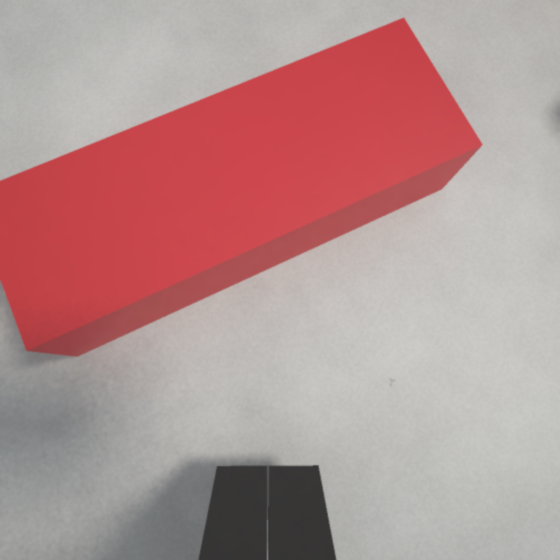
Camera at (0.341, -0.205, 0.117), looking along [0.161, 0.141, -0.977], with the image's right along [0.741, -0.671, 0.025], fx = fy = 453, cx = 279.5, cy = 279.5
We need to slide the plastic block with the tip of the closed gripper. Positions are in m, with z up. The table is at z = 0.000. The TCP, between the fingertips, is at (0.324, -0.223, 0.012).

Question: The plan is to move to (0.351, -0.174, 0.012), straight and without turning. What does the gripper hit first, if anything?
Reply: The plastic block

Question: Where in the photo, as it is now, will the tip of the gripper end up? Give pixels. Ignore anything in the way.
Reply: (214, 251)

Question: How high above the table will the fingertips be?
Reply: 0.012 m

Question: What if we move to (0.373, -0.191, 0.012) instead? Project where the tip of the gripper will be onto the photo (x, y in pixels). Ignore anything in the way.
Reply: (328, 244)

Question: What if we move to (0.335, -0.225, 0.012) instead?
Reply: (311, 468)
